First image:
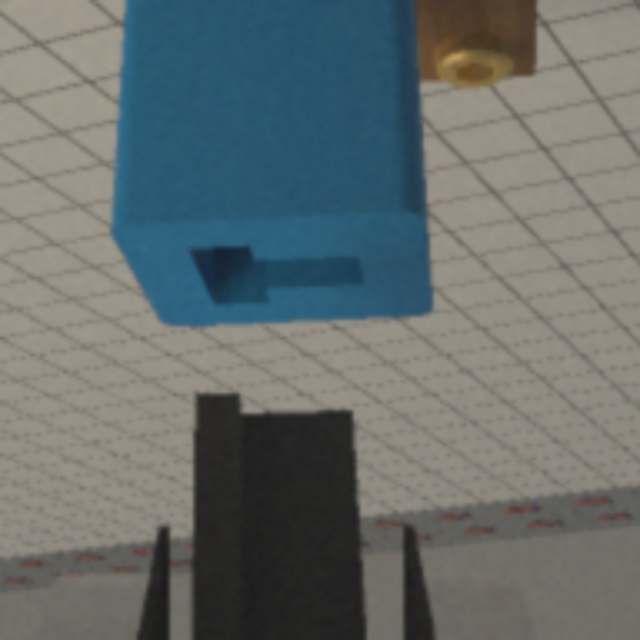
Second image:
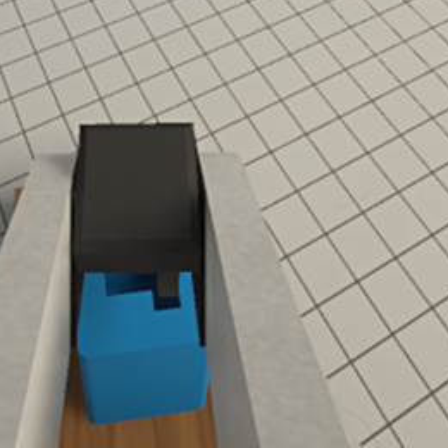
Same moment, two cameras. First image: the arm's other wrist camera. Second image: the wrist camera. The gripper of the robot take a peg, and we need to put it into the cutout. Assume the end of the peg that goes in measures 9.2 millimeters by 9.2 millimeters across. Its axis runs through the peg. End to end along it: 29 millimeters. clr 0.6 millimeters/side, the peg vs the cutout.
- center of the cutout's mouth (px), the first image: (281, 274)
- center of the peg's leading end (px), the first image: (275, 426)
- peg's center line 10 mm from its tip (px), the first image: (279, 604)
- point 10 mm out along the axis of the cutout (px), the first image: (281, 435)
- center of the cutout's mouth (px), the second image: (140, 271)
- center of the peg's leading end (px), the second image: (142, 256)
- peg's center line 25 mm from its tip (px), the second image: (137, 193)
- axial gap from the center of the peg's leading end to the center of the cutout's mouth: 10.1 mm
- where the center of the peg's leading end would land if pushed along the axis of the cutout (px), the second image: (142, 288)
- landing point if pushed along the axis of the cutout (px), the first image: (275, 262)
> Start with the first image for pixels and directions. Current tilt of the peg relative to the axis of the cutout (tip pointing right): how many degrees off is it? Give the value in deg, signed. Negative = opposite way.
-1
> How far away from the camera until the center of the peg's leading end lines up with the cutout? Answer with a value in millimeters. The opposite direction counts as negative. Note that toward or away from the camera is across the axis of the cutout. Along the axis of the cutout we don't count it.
2.1
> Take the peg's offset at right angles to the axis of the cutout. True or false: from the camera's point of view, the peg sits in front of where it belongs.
True
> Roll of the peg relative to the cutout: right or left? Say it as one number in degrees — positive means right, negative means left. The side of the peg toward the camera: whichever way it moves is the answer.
7
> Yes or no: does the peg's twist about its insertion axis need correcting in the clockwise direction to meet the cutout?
No
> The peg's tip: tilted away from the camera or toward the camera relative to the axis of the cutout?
away
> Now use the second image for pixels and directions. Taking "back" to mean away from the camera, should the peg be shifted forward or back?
back
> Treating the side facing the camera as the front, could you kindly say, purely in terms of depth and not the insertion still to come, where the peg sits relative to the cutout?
In front of it
